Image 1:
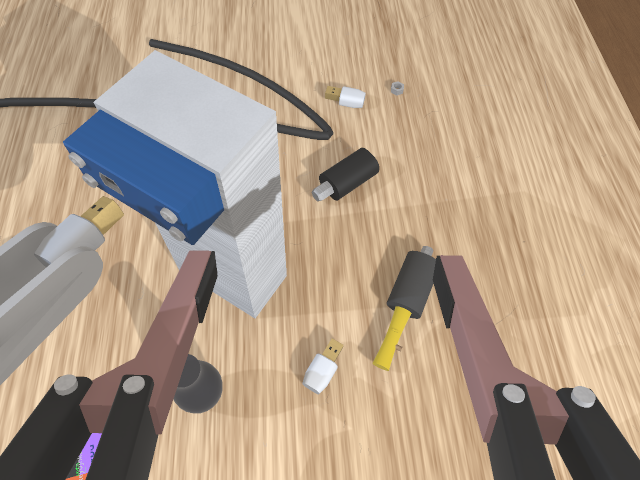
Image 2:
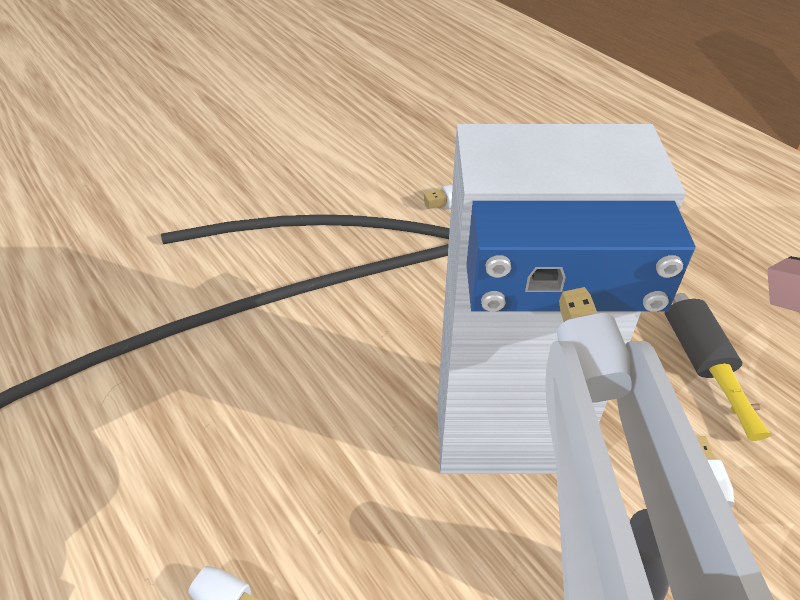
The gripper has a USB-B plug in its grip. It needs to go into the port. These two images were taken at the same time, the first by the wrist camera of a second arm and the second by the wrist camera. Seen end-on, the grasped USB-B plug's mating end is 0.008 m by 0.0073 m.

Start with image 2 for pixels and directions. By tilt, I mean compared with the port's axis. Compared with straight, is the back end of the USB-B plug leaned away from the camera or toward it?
Toward the camera
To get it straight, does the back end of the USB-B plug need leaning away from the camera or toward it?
Away from the camera
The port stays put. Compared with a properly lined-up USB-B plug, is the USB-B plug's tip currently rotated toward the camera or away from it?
The tip is rotated 5° away from the camera.
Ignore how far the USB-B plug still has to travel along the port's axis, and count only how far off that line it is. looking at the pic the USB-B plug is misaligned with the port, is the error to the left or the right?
to the right
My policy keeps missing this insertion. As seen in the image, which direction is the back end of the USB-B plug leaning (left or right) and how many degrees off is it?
Right, 4 degrees
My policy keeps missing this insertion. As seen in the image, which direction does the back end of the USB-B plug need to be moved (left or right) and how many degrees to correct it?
Left, 4 degrees
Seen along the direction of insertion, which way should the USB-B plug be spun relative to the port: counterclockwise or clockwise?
It should be spun clockwise.
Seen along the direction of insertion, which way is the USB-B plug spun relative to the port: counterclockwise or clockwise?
It's spun counterclockwise.
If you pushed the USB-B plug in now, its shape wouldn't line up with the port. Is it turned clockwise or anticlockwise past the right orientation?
It's turned anticlockwise past it.
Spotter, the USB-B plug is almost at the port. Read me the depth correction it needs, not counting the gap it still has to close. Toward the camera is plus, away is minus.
+3.1 mm
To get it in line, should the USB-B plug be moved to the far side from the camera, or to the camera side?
To the camera side, 3.1 mm.
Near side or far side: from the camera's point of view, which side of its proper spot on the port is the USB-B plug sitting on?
Far side
